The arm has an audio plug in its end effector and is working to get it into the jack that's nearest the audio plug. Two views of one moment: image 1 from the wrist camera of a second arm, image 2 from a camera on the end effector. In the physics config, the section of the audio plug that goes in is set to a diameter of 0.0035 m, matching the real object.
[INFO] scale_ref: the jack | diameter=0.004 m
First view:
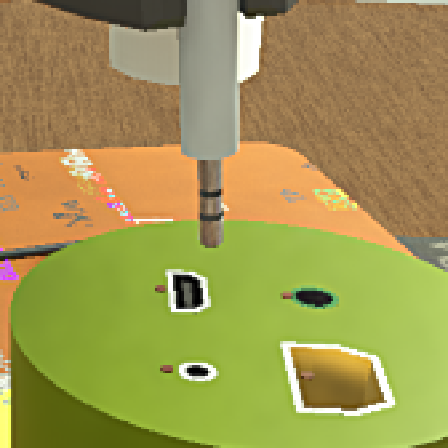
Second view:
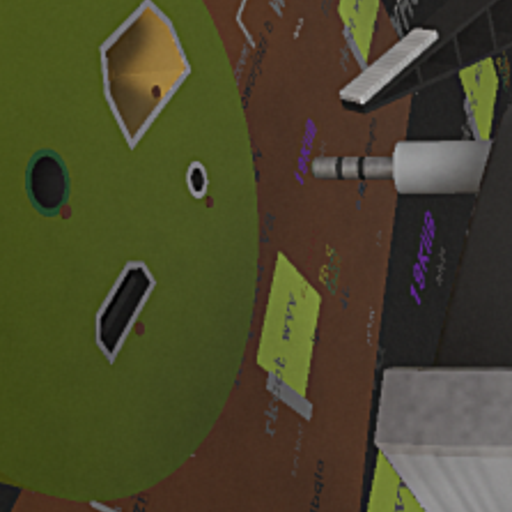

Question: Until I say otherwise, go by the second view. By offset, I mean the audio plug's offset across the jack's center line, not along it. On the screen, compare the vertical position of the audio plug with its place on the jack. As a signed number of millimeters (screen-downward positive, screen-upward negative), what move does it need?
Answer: +1 mm
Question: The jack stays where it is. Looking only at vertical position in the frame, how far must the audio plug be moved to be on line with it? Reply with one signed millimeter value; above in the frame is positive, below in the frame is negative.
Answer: -1 mm
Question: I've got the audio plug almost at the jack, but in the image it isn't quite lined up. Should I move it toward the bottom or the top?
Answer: bottom
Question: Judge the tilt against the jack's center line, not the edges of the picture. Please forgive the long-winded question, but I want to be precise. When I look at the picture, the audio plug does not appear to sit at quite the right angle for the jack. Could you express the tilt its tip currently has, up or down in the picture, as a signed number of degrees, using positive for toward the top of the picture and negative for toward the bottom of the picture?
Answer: +4.2°
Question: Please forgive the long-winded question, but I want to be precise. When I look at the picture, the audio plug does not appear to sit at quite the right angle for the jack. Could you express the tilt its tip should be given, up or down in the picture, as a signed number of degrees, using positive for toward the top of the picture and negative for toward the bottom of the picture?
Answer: -4.2°
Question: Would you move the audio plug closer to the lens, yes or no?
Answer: Yes
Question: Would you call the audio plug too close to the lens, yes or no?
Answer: No
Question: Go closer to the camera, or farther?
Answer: Closer.
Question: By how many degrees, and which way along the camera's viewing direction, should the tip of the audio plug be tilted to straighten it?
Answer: 5.4° away from the camera
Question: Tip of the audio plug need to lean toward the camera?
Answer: No
